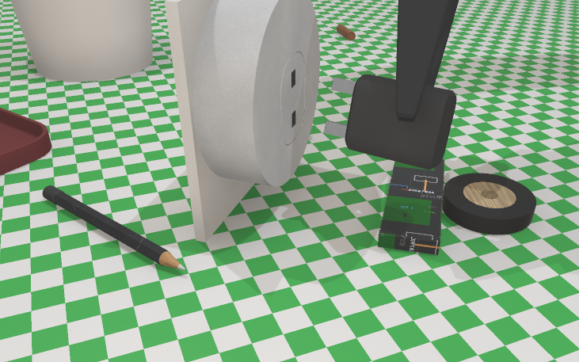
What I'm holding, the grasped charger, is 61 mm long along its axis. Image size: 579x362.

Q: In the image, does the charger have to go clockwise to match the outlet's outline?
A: No.
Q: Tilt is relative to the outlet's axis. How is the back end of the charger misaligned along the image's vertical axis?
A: Tilted down
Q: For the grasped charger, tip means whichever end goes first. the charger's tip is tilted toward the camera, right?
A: no
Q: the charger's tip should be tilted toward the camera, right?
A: yes
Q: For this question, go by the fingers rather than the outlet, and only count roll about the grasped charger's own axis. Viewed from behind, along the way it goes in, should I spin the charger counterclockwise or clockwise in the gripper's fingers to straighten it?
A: clockwise
